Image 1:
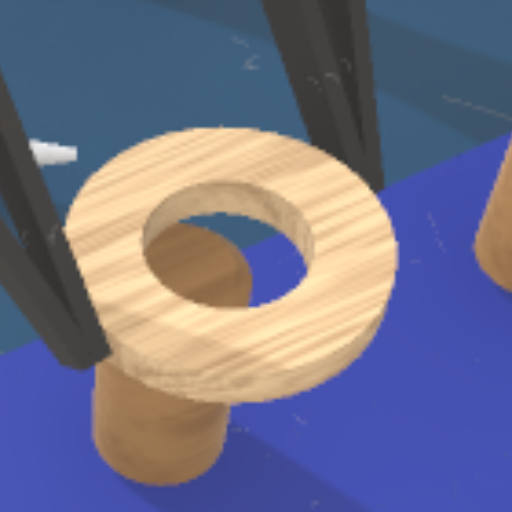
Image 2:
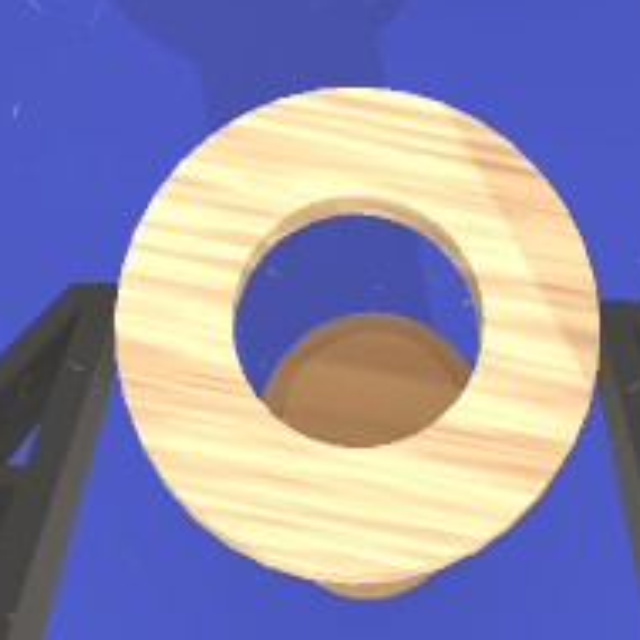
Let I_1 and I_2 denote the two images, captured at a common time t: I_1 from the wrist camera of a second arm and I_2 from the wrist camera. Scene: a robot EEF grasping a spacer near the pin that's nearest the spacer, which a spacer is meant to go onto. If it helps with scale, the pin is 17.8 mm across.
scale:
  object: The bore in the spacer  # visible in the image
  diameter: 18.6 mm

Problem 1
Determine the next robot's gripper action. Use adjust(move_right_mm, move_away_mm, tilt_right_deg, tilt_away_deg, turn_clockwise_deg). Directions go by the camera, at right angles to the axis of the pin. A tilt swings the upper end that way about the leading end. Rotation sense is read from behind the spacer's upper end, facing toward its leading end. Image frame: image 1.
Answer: adjust(-5.3, 3.0, 1, 1, 0)
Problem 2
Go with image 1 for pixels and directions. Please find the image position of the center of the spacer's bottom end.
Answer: (223, 274)
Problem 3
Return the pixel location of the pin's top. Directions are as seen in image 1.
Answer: (176, 266)
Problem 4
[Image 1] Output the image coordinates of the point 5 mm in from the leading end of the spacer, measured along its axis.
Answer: (227, 244)
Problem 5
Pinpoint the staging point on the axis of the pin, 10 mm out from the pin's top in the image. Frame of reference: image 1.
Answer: (182, 206)
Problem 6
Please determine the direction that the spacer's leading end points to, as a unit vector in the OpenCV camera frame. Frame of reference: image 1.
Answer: [0.07, 0.57, 0.82]
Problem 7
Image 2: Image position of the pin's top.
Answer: (373, 423)
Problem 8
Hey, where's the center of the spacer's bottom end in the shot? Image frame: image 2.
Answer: (356, 334)
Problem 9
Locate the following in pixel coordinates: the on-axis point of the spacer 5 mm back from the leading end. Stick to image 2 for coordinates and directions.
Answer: (358, 318)
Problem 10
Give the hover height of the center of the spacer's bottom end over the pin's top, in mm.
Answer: 3.1 mm
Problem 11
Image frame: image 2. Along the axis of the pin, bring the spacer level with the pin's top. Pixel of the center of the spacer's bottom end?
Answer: (355, 343)
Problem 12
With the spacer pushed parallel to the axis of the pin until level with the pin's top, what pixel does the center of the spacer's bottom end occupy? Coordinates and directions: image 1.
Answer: (220, 292)
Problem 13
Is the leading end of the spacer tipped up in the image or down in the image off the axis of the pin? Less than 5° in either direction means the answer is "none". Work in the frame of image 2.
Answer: none
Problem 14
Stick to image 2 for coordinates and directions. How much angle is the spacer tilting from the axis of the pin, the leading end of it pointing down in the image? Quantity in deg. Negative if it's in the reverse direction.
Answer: 0
